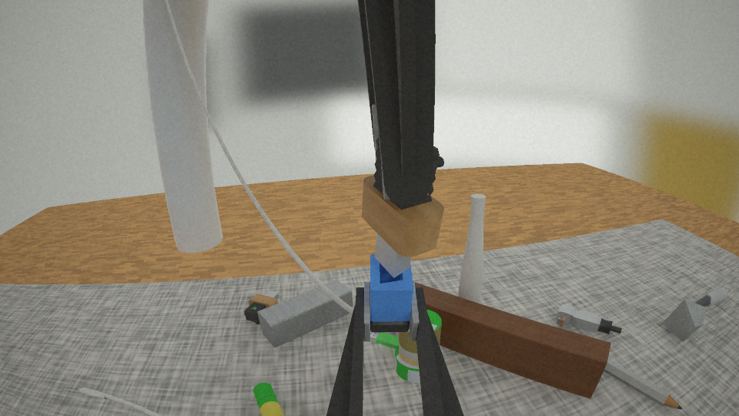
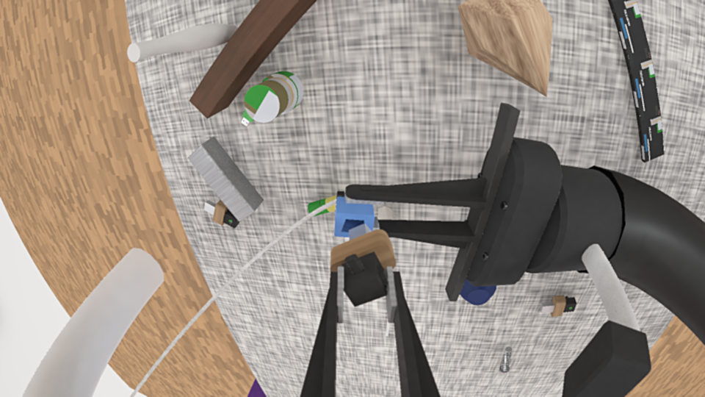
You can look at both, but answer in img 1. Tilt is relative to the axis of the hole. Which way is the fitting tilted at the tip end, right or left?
Left
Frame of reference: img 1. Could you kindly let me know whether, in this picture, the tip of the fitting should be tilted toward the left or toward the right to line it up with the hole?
The tip should be tilted toward the right.
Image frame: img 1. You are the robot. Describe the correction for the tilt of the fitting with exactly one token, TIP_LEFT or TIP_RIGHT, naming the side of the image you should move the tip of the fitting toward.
TIP_RIGHT
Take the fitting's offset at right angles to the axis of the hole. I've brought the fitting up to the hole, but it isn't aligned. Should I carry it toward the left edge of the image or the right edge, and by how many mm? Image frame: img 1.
The left edge, 1 mm
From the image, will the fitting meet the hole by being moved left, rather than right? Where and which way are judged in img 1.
Yes
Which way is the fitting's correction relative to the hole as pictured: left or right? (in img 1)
Left
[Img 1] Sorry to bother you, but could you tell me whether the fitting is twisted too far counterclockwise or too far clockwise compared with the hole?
Counterclockwise
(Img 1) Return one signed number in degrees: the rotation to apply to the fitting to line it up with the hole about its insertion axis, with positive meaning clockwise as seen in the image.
31
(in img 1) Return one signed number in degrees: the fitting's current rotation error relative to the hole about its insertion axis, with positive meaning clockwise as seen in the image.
-31
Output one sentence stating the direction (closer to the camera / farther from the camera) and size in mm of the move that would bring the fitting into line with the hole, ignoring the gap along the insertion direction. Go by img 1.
Move it 3 mm farther from the camera.
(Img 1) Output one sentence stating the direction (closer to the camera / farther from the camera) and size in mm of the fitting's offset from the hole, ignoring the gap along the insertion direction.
The fitting is 3 mm closer to the camera.
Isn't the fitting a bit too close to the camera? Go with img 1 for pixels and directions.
Yes
